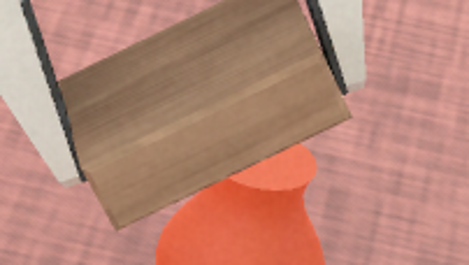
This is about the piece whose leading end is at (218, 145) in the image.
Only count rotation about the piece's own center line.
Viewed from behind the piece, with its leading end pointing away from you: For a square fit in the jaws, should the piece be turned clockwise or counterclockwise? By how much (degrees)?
8° counterclockwise
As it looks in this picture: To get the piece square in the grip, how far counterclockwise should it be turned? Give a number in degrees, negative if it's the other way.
-8
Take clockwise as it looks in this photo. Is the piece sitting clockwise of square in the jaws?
No
